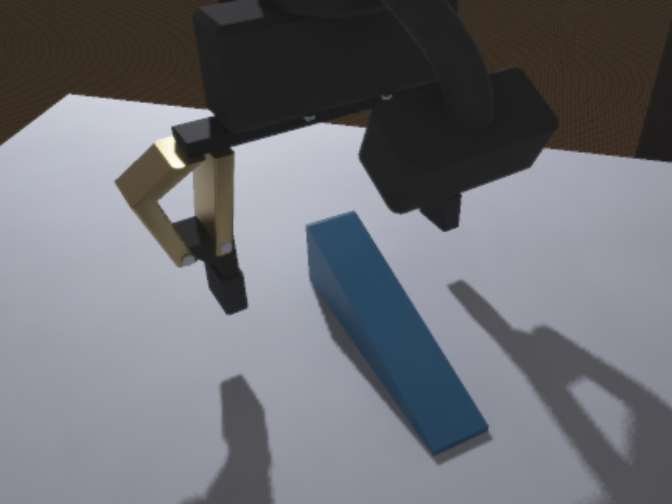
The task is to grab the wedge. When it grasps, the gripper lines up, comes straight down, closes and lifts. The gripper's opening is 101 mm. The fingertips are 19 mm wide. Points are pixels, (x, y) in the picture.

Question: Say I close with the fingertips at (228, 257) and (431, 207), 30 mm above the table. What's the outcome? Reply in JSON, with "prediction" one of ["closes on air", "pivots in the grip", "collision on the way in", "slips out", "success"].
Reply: {"prediction": "success"}
